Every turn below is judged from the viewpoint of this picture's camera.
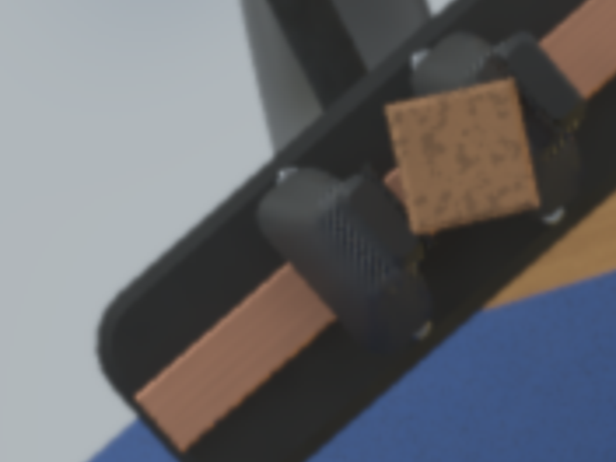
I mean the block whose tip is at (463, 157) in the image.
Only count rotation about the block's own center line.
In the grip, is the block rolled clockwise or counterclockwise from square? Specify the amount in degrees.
29° clockwise
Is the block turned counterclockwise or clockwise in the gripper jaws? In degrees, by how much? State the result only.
29° clockwise
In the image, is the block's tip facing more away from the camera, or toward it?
Toward
